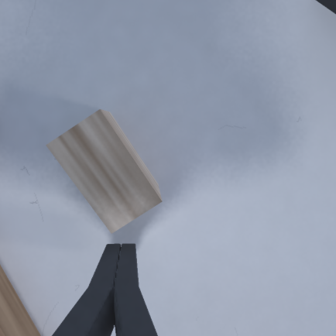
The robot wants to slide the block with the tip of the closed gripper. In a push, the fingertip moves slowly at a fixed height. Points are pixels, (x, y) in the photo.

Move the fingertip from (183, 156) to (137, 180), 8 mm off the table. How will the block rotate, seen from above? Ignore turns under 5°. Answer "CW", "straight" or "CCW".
CW
